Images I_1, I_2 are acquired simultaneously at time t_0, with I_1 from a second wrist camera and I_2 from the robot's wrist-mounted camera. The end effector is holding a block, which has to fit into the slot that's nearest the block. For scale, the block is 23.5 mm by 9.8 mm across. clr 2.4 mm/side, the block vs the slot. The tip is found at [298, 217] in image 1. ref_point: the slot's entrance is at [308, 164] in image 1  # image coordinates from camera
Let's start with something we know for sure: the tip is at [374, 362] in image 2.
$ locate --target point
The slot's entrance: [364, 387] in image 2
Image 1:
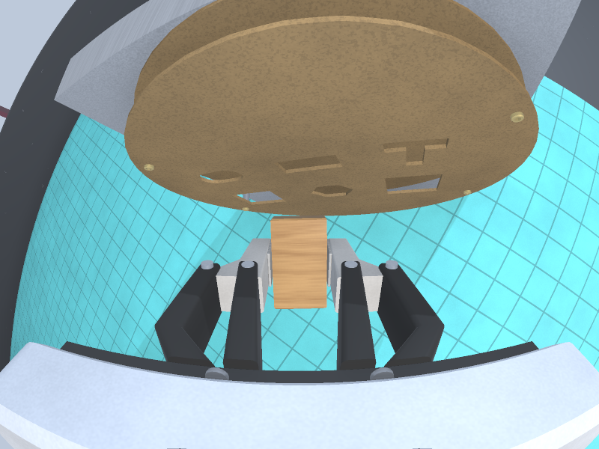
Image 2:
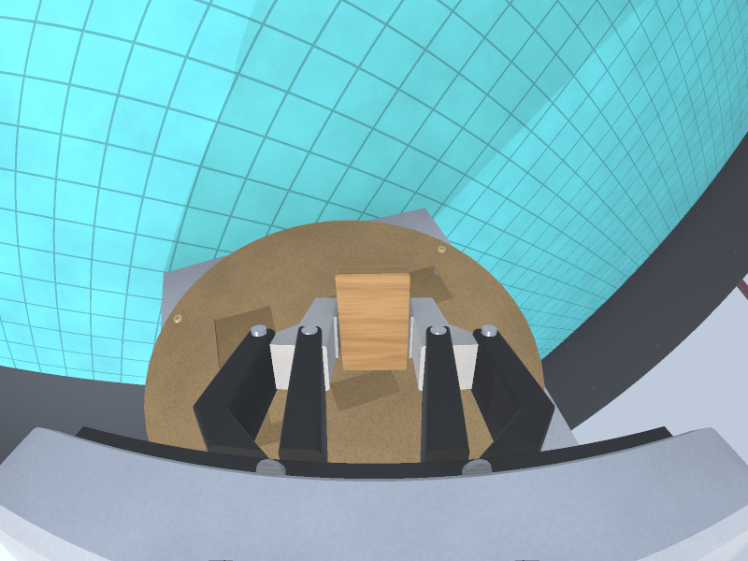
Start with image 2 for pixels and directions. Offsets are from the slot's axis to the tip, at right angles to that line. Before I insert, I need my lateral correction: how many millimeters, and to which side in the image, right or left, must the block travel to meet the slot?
4.5 mm, left
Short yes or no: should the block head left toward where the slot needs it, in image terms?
Yes
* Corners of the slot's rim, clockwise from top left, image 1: [273, 163], [335, 154], [342, 166], [285, 173]
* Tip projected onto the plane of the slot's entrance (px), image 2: [374, 388]
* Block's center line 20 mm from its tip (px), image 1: [299, 261]
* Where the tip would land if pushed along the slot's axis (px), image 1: [298, 164]
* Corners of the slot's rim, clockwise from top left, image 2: [329, 382], [388, 364], [400, 391], [338, 411]
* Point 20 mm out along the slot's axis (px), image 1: [309, 207]
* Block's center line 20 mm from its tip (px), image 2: [373, 320]
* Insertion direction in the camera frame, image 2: [0.00, 0.66, 0.75]
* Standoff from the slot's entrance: 24.4 mm
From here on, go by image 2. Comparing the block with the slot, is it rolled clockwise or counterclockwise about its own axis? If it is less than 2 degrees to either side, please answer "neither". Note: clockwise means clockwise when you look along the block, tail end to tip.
Clockwise
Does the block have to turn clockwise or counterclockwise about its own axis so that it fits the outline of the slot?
Counterclockwise
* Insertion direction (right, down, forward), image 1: [0.00, -0.98, 0.18]
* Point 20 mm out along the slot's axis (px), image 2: [363, 366]
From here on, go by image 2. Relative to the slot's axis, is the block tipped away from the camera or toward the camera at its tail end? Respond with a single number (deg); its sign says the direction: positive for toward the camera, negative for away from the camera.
-19.4
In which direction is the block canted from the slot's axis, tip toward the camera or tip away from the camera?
Toward
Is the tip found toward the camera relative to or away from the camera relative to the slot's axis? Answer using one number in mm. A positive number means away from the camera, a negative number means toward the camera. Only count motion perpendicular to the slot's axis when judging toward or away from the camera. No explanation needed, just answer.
-0.7
